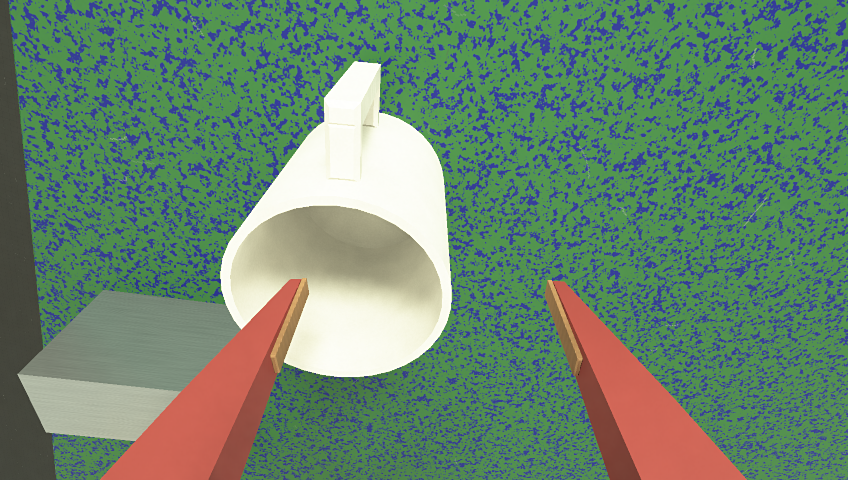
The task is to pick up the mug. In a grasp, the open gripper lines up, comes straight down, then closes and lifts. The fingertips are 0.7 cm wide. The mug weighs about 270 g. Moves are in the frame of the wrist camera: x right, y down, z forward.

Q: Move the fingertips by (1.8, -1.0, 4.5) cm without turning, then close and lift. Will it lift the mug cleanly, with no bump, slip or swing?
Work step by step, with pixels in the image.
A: Open fingertips: (374, 251) and (556, 253)
Their height above the table: 6.9 cm
Way in: clear.
The fingers overlap it by 3.3 cm from their tips.
Width at the pads: 0.3 cm
Once gripped, the pads press on it head-on.
Weight: about 270 g
Center of mass: (358, 212), 4.1 cm horizontally from the middle of where it's gripped
The pads can hold that.
Answer: Yes

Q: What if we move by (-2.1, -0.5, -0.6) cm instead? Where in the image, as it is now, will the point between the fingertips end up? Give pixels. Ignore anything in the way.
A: (363, 271)

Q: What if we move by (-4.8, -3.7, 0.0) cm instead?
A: (287, 178)

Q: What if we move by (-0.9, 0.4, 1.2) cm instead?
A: (403, 293)

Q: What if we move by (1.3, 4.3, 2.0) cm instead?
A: (460, 391)

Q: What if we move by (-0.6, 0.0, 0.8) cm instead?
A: (410, 283)

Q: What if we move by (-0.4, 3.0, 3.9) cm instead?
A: (417, 347)

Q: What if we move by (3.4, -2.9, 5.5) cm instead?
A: (499, 211)

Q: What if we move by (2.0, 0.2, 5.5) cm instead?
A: (469, 277)
